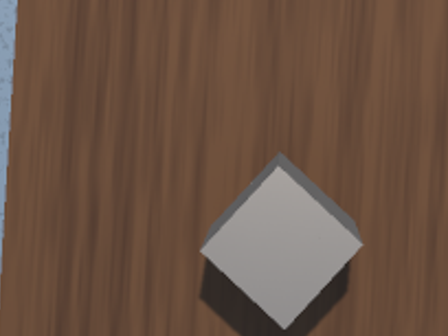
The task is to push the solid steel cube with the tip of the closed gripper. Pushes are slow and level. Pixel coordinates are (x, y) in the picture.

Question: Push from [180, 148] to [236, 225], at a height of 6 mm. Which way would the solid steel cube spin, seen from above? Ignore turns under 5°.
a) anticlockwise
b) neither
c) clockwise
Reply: a
